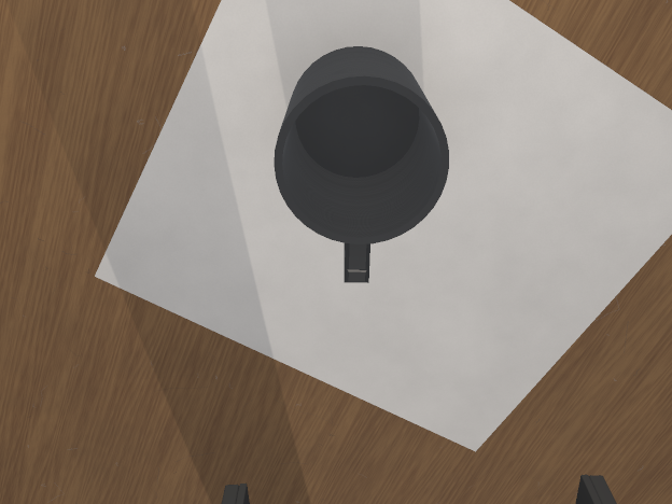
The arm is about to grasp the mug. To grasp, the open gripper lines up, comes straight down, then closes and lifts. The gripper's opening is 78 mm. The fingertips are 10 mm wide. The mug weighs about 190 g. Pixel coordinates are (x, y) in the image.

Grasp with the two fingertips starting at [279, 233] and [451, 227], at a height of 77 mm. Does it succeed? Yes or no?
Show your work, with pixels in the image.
Way in: clear.
The fingers overlap it by 6 mm from their tips.
They only catch its edge, so the first finger pushes it aside.
Answer: No
